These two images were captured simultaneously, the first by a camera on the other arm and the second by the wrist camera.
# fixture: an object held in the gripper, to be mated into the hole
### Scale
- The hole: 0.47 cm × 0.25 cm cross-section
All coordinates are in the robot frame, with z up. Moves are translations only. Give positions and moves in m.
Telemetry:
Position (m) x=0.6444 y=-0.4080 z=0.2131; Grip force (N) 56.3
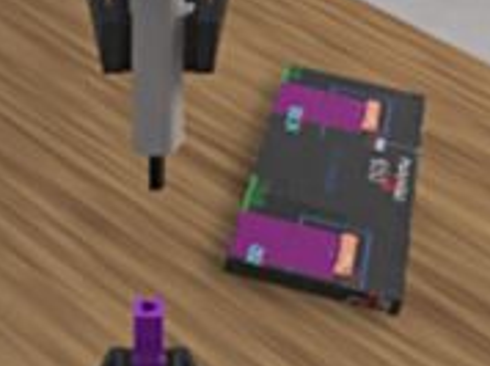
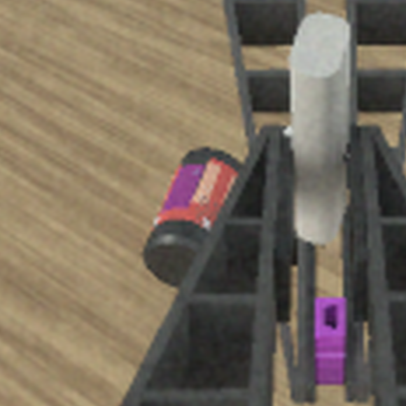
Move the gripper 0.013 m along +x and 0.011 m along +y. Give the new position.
x=0.6574 y=-0.3970 z=0.2131
